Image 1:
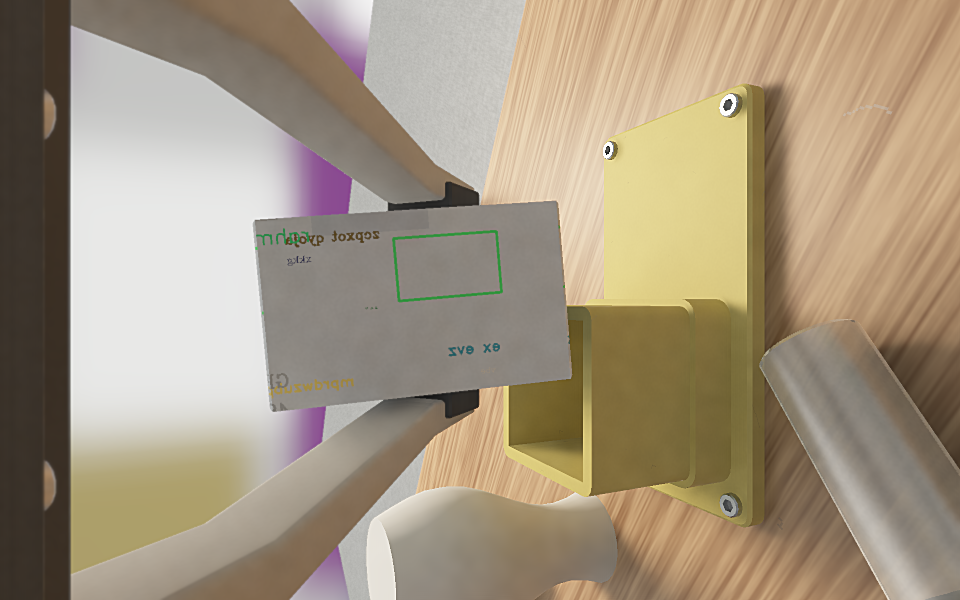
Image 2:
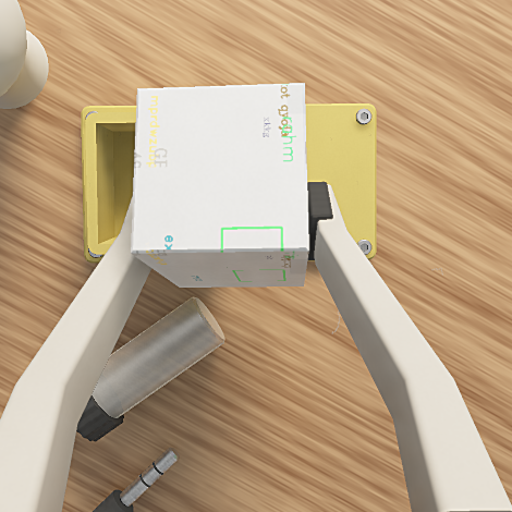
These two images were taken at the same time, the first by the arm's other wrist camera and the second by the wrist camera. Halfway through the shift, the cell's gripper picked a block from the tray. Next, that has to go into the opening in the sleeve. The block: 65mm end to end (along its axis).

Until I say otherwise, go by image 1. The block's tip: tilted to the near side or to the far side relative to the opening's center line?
Near side
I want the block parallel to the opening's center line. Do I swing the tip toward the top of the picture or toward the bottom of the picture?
Down
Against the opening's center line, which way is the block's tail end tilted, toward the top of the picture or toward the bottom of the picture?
Down
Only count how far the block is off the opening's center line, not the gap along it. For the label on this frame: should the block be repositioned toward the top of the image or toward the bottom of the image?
Bottom
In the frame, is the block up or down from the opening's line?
It's up from the line in the frame.
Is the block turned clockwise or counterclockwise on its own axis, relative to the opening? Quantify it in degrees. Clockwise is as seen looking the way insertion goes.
0°
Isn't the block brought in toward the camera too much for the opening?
Yes
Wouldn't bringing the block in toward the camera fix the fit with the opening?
No
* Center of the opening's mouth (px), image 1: (541, 390)
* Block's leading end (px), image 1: (542, 290)
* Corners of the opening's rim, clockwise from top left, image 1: (508, 316), (583, 320), (583, 482), (508, 445)
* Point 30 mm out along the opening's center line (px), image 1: (441, 397)
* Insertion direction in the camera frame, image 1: [0.91, 0.00, 0.42]
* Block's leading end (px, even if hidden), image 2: (241, 226)
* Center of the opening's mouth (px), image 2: (157, 183)
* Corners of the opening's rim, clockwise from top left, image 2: (95, 123), (217, 122), (218, 242), (98, 244)
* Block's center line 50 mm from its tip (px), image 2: (225, 183)
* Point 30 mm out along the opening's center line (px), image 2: (145, 182)
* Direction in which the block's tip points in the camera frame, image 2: [0.08, 0.23, 0.97]
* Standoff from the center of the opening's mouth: 8.1 mm
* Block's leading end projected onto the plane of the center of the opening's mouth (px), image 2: (241, 225)
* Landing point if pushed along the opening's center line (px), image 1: (570, 290)
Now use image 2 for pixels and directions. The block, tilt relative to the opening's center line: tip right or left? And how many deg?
Right, 5°
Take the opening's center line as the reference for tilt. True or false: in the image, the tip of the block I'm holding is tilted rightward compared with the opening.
True
